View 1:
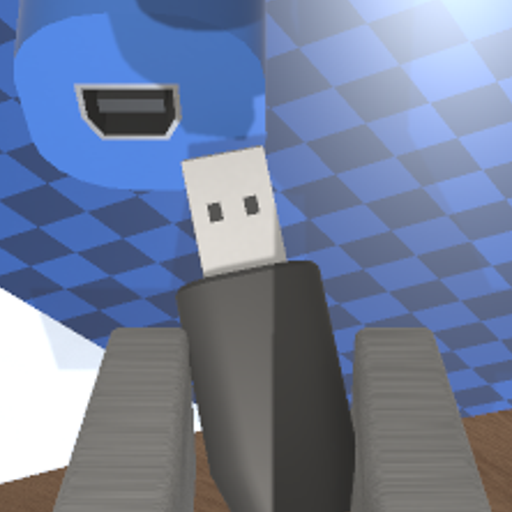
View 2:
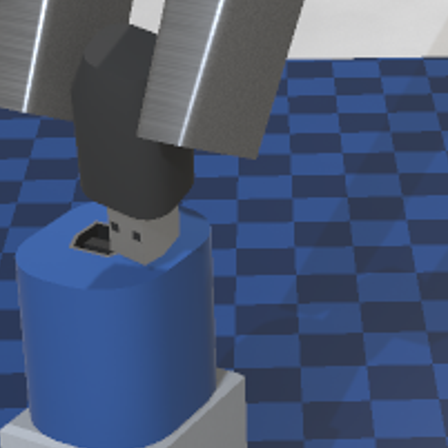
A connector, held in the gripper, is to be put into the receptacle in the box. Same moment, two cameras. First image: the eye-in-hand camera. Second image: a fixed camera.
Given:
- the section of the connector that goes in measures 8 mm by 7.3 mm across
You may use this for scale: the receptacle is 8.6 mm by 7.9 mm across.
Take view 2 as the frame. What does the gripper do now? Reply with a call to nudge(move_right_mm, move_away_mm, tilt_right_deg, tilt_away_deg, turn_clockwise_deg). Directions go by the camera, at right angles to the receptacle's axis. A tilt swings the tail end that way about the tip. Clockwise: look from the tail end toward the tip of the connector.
nudge(-5.1, 8.1, 1, 21, 0)
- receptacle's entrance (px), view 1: (130, 112)
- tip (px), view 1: (221, 161)
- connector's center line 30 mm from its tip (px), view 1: (283, 461)
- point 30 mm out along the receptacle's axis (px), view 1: (114, 398)
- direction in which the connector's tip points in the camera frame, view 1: [-0.20, -0.97, 0.13]
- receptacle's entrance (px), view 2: (106, 239)
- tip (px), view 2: (141, 242)
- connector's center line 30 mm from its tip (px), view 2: (131, 85)
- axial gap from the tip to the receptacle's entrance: 3.3 mm
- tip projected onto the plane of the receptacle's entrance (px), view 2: (143, 263)
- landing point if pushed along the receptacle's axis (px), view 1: (222, 133)

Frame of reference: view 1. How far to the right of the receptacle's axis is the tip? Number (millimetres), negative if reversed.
9.1

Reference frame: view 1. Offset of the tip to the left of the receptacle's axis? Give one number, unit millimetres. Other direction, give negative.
-9.1

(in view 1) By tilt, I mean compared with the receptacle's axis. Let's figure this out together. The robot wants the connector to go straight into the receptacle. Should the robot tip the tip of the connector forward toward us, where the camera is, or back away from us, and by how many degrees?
Back away from us, 17 degrees.

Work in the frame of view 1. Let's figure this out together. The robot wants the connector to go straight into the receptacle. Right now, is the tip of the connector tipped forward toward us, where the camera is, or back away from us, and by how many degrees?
Forward toward us, 17 degrees.
